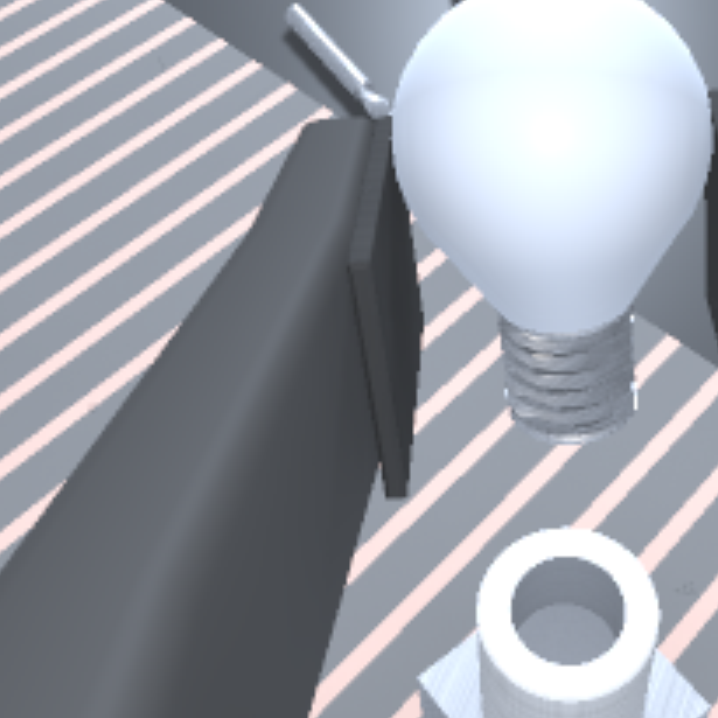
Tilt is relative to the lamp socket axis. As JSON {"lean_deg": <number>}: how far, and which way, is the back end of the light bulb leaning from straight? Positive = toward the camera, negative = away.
{"lean_deg": -19}

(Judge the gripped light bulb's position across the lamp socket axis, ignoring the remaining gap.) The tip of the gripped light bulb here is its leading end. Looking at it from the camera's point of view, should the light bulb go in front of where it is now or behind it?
front

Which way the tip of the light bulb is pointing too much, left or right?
It points too much to the right.

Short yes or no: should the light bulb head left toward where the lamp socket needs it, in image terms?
No
